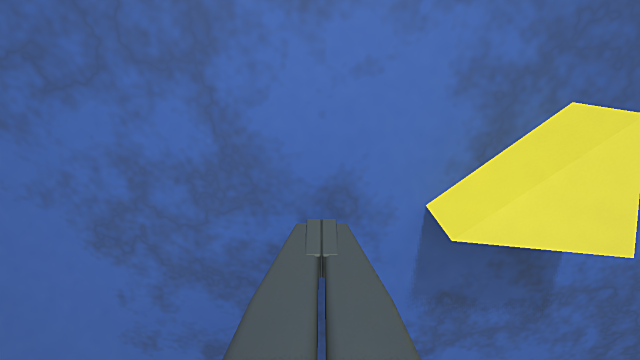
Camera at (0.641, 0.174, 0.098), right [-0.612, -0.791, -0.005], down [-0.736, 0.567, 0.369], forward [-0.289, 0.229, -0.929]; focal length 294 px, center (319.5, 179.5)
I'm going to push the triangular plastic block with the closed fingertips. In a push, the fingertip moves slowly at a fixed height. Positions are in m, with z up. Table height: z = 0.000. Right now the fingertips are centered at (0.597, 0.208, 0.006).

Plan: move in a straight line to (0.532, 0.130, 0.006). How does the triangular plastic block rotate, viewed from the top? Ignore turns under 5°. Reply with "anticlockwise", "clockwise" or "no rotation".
no rotation
